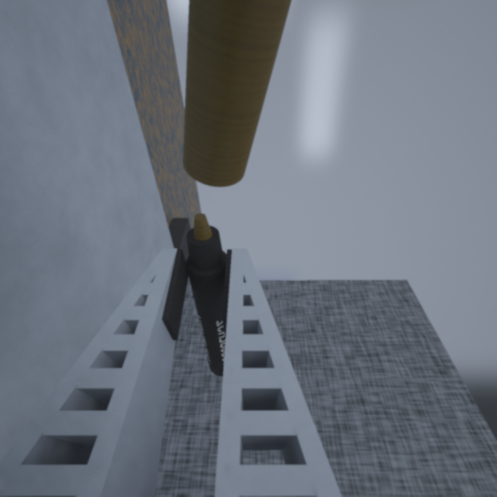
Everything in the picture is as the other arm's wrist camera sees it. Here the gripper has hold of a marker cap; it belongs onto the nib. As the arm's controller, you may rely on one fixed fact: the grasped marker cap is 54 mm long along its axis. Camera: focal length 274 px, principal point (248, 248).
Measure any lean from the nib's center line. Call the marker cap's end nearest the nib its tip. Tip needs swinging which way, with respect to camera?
Toward the camera.
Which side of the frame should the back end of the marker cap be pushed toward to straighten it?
Left
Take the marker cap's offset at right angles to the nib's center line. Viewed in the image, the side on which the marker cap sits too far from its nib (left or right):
Right
